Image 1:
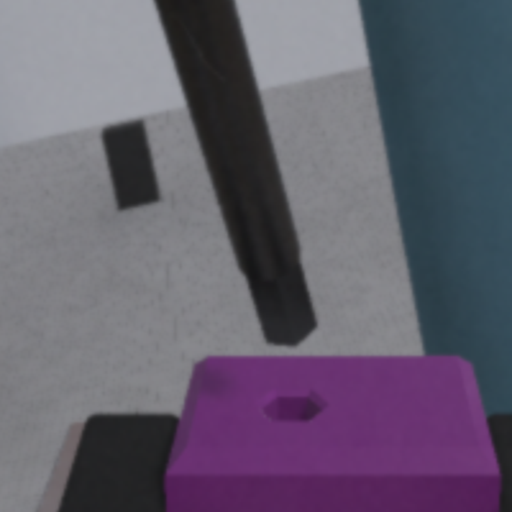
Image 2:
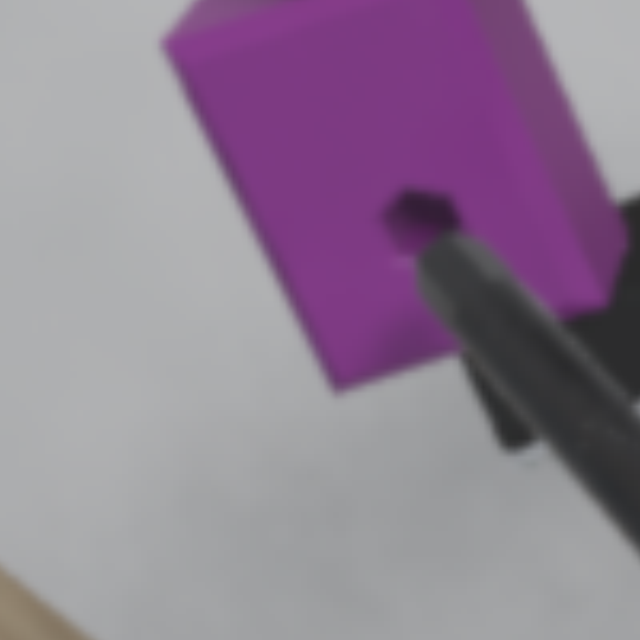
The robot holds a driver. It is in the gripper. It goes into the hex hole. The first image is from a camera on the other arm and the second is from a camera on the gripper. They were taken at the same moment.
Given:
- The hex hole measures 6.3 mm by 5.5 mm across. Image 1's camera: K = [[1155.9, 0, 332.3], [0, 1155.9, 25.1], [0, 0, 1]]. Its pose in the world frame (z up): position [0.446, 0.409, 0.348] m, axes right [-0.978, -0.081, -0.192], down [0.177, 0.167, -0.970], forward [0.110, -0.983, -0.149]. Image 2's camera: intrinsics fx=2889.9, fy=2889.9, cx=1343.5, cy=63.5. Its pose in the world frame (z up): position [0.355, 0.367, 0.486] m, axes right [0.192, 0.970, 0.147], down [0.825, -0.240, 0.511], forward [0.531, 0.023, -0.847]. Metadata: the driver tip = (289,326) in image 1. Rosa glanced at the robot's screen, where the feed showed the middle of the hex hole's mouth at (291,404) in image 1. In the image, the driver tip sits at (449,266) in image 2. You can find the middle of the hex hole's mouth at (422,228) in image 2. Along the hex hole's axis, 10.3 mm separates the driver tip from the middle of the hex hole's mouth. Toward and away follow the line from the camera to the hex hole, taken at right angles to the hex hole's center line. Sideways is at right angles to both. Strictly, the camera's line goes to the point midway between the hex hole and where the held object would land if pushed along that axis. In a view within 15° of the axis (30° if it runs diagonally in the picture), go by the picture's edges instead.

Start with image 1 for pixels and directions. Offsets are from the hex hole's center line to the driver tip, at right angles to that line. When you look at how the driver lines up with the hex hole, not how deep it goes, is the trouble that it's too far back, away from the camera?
No

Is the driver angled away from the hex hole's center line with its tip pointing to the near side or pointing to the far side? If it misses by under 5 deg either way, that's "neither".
Far side

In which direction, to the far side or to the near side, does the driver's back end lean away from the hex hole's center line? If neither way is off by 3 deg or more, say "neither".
Near side

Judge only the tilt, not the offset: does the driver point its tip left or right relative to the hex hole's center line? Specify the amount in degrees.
10.5 deg right

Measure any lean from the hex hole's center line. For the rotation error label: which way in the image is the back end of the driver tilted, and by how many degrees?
Left, 10.5°

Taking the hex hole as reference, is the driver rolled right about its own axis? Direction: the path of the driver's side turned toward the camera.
No
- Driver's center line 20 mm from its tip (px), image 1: (246,177)
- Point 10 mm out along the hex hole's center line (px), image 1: (290,311)
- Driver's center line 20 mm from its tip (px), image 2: (544,373)
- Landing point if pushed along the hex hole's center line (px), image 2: (473,211)
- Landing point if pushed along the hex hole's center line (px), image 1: (290,425)

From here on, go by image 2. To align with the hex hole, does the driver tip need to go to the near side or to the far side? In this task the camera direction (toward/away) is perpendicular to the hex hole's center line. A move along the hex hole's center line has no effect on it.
Far side
